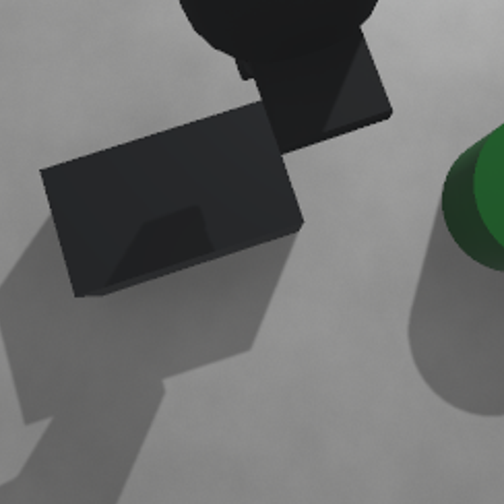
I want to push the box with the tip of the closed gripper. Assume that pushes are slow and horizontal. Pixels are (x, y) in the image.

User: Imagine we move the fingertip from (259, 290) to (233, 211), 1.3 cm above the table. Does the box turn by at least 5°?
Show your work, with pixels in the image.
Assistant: In the image, it goes mostly up.
The center of mass is at (177, 202).
The push's line passes right of the center of mass.
Pushing up, right of the center of mass, turns it counterclockwise.
Answer: Yes.
